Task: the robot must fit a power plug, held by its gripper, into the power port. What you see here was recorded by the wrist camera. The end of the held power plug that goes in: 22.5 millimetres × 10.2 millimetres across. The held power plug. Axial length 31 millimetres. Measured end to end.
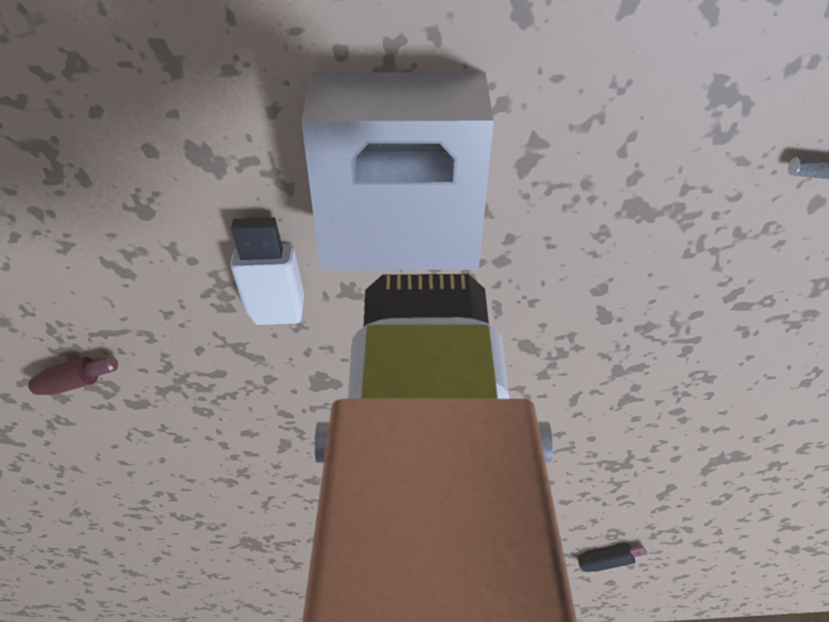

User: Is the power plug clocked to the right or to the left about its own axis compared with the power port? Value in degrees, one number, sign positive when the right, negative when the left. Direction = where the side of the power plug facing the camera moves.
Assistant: 0

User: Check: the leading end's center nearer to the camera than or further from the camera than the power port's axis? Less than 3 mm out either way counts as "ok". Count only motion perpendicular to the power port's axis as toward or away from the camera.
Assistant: ok

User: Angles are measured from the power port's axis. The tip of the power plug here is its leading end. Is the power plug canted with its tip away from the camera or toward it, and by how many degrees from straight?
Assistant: Tip toward the camera, 2°

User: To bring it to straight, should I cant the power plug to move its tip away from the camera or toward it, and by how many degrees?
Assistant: Tip away from the camera, 2°
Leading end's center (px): (425, 291)
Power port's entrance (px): (404, 163)
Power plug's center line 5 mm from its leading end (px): (425, 311)
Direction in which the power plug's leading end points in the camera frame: [-0.01, -0.76, 0.65]
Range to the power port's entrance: 16.2 cm
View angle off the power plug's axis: 48 deg

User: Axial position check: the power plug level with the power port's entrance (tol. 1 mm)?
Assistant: No
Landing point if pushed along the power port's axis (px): (421, 162)
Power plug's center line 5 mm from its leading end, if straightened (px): (425, 311)
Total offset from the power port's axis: 3.9 mm
